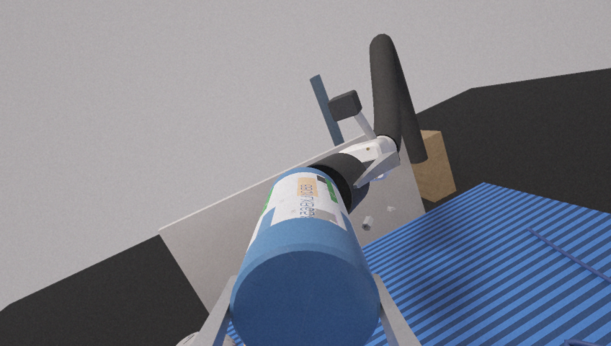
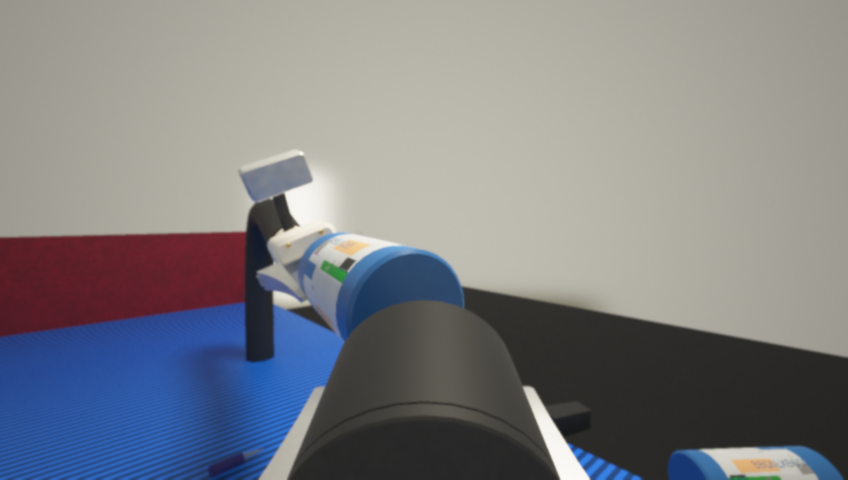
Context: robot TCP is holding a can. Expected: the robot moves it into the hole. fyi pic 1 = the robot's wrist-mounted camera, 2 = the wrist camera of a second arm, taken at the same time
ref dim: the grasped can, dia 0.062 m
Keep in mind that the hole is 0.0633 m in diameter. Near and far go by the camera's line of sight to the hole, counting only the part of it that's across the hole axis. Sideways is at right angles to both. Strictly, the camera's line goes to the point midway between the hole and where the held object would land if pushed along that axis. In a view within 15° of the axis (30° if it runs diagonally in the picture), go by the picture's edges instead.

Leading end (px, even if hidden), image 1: [304, 201]
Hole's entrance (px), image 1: [321, 195]
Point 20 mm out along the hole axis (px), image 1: [312, 201]
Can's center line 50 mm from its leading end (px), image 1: [304, 227]
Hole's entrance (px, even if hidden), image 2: [424, 384]
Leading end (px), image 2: [411, 314]
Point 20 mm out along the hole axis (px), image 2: [424, 354]
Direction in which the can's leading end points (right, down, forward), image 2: [0.47, 0.08, -0.88]
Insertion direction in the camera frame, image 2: [0.00, 0.24, -0.97]
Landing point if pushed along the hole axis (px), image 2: [408, 365]
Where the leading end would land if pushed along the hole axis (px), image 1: [324, 187]

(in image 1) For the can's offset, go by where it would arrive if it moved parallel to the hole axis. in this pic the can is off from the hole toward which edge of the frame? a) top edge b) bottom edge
a

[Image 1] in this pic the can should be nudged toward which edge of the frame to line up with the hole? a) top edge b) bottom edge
b

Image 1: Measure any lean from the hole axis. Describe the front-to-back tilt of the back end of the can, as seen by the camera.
Leaning toward the camera

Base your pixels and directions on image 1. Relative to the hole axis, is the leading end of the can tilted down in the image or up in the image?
Up

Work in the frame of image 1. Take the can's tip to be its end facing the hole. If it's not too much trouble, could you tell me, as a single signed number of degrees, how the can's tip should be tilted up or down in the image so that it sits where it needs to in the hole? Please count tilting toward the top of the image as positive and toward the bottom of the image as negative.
-17°

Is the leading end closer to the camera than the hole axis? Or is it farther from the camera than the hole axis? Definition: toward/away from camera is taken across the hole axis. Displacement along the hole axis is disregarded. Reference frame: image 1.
Closer

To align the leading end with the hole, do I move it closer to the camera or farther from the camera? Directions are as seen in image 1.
Farther

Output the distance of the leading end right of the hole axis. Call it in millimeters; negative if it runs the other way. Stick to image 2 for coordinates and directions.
-6.1

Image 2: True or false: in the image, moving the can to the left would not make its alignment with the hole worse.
False
